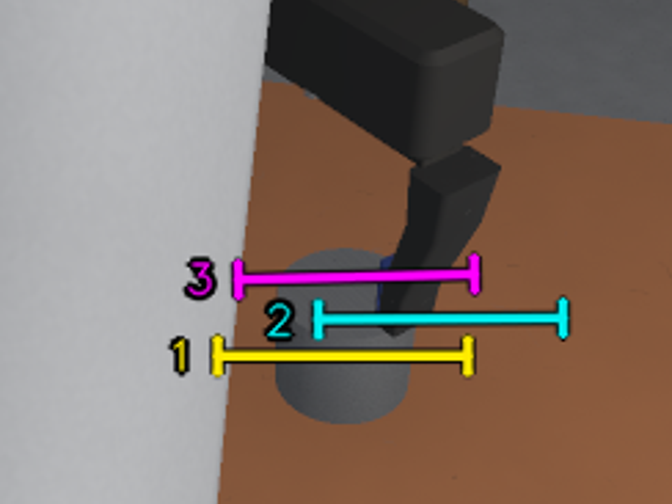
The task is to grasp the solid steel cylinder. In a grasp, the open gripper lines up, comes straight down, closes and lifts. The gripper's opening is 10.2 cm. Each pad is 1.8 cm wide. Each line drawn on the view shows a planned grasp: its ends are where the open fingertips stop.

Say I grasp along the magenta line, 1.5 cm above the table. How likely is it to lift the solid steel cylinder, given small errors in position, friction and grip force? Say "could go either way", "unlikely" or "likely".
unlikely
